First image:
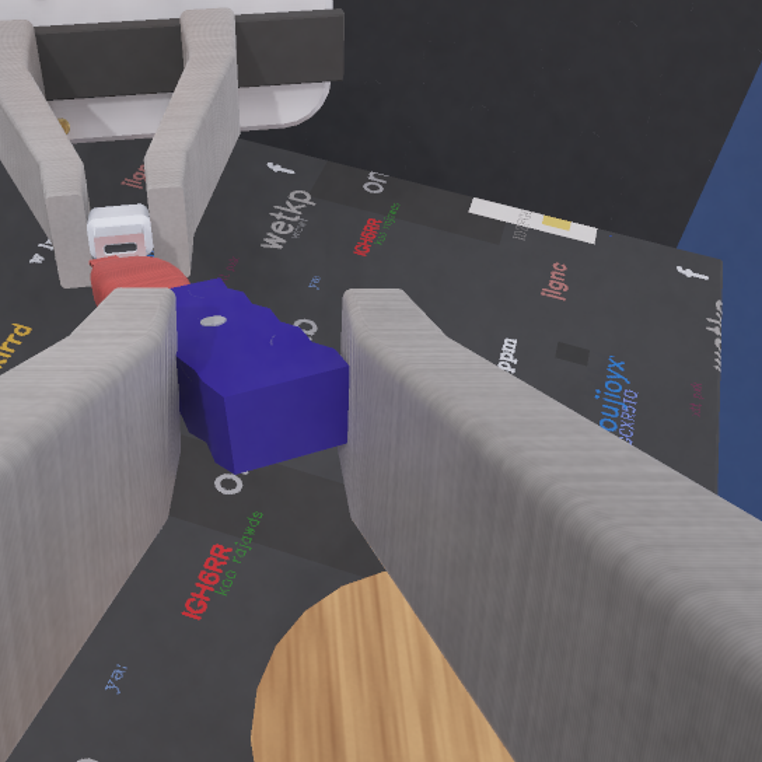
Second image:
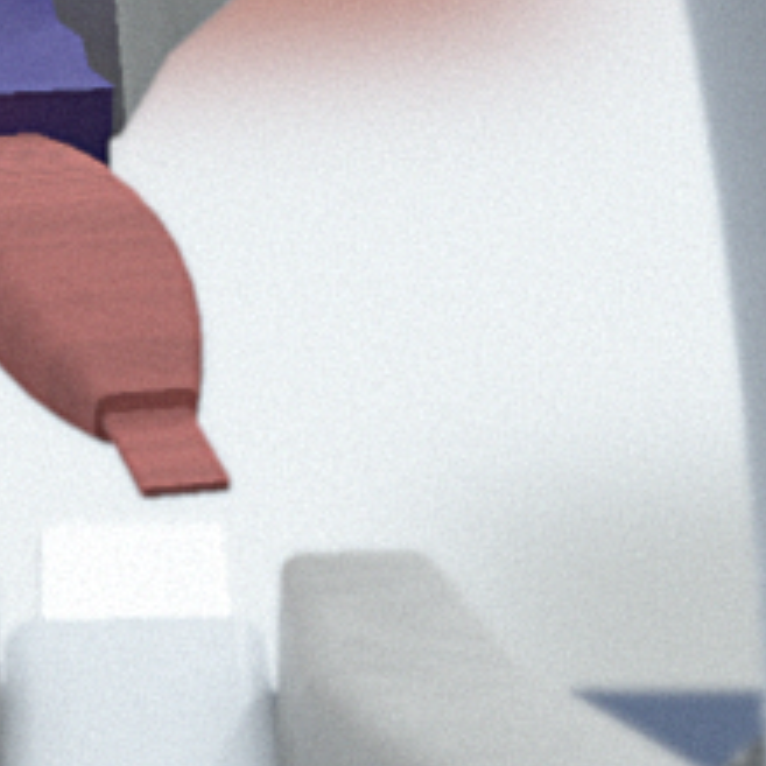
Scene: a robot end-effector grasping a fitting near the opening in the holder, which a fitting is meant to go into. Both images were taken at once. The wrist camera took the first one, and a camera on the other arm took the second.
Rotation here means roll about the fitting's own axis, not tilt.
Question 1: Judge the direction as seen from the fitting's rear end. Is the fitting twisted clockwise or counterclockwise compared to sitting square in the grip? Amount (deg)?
7° counterclockwise
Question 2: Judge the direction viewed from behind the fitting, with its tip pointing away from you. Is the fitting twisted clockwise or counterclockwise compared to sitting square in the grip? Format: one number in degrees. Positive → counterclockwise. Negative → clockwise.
7
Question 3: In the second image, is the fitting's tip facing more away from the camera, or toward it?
Toward
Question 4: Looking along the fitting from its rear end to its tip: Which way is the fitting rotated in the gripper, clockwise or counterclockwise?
Counterclockwise
